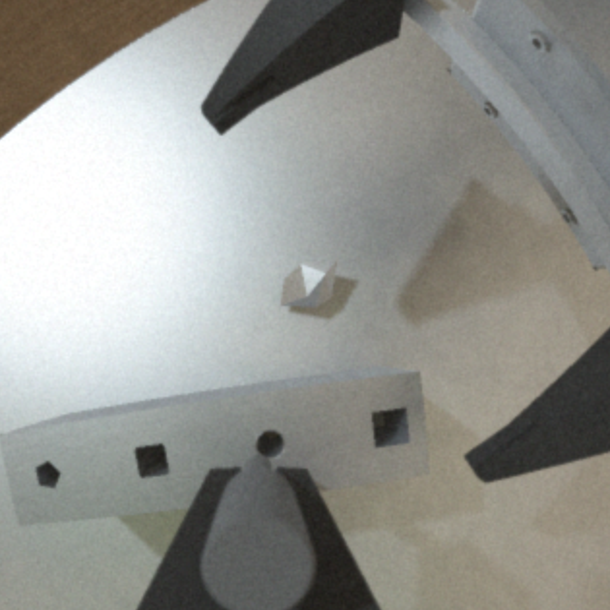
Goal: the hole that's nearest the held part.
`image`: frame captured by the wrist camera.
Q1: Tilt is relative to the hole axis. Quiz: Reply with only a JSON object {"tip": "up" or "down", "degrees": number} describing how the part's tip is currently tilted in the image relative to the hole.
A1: {"tip": "down", "degrees": 4}
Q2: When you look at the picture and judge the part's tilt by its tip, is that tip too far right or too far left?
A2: The tip is too far left.
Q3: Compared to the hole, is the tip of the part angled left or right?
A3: Left.
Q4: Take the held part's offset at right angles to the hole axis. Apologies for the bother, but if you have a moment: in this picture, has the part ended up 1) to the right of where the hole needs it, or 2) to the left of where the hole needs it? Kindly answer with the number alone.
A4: 2
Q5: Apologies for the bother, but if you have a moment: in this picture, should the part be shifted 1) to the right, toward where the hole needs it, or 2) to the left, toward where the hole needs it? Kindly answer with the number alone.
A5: 1
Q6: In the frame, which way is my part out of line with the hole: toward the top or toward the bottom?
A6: bottom
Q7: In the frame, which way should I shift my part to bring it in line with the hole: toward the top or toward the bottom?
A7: top
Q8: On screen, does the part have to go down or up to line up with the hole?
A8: Up
